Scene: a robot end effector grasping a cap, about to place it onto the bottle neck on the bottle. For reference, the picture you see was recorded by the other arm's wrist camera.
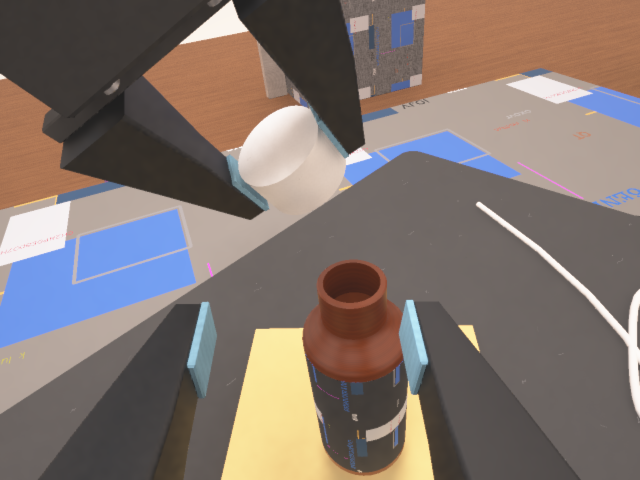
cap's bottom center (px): (307, 176)
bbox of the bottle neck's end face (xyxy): [317, 259, 385, 306]
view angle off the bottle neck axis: 46°
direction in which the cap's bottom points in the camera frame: [0.50, 0.43, 0.75]
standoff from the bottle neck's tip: 39.6 mm
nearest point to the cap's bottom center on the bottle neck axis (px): (345, 199)
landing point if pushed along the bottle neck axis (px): (317, 255)

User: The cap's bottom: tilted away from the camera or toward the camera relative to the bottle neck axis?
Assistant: away

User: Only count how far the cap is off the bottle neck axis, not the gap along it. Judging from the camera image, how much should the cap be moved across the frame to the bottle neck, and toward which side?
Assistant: 12.9 mm toward the right

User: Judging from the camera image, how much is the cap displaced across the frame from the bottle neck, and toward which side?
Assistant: 12.9 mm toward the left

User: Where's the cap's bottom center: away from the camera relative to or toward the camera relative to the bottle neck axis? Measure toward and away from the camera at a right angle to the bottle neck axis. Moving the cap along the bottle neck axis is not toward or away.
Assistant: away
